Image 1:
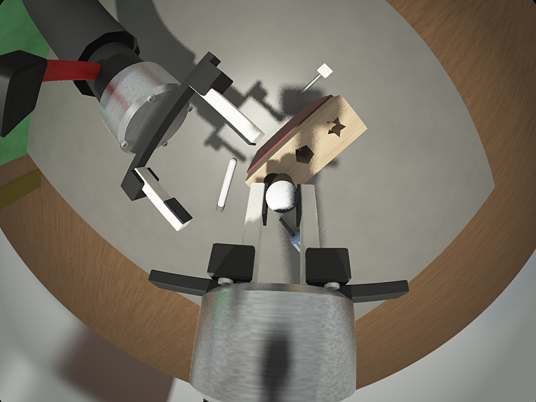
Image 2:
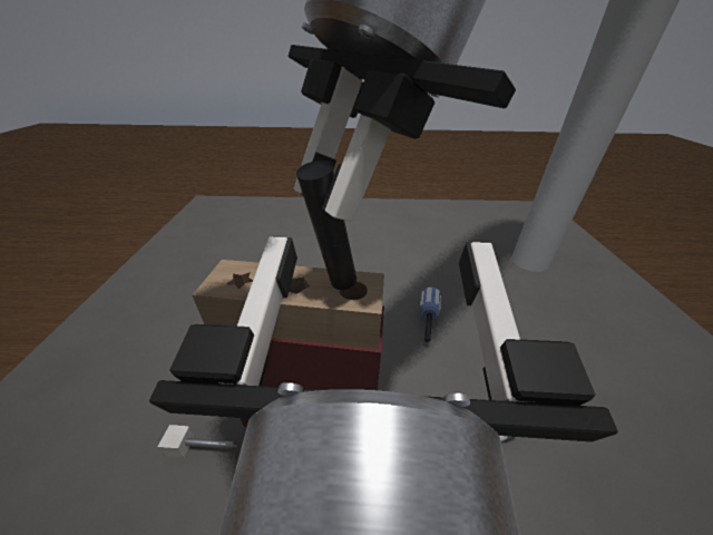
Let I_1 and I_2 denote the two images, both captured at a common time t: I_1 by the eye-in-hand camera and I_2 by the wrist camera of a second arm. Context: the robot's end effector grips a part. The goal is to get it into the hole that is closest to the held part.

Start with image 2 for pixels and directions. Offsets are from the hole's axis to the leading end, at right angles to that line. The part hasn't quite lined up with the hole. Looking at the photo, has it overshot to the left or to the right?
It has overshot to the left.
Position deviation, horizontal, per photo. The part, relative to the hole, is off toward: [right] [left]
Left
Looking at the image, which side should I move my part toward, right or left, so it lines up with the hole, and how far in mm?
Right, 5.6 mm
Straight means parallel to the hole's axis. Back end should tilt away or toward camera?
away
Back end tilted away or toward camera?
toward
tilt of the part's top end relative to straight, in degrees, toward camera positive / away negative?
+10°
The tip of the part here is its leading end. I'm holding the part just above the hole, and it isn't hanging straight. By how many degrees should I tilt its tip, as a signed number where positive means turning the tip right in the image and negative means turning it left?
-9°
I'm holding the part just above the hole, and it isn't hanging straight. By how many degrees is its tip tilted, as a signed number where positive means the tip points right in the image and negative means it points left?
9°
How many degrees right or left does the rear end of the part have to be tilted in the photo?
9° right.
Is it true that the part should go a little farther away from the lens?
No
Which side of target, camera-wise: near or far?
Far.
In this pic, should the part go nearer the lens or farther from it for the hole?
Nearer
